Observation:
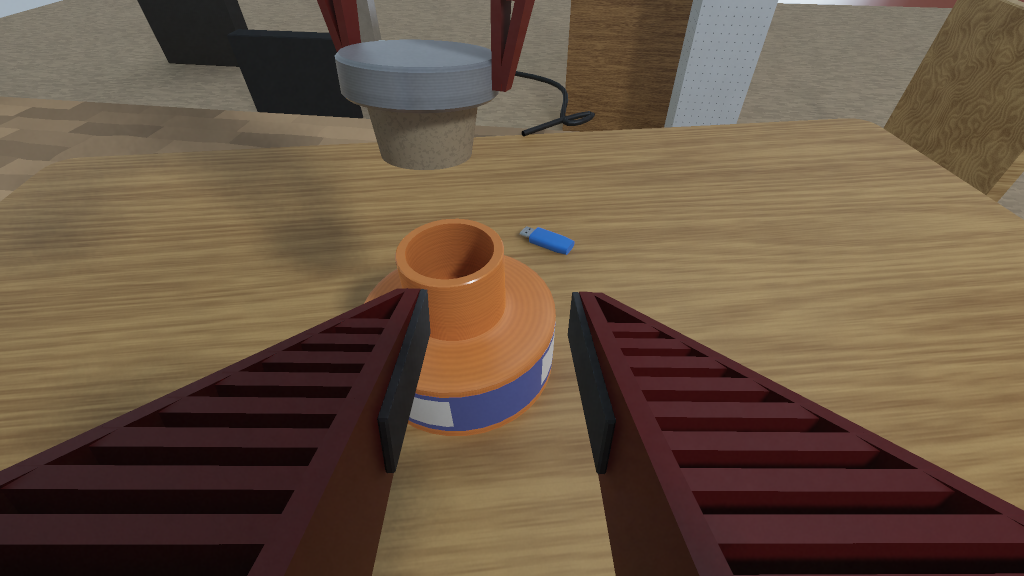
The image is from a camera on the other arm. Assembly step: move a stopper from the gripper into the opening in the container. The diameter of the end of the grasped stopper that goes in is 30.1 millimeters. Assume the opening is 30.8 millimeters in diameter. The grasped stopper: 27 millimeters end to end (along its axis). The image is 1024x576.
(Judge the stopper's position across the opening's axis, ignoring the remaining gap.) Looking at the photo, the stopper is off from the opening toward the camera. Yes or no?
No
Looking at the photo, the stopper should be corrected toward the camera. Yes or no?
Yes
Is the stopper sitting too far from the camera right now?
Yes
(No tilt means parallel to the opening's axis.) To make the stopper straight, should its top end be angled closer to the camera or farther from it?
It should be angled closer to the camera.
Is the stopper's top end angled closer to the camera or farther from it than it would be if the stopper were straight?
It's angled farther from the camera.
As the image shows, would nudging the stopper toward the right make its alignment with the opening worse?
No
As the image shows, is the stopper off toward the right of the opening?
No
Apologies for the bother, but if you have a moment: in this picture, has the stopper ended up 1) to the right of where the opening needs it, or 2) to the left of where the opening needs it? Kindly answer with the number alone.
2
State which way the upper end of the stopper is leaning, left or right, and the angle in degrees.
Right, 4 degrees
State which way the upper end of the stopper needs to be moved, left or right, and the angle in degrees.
Left, 4 degrees
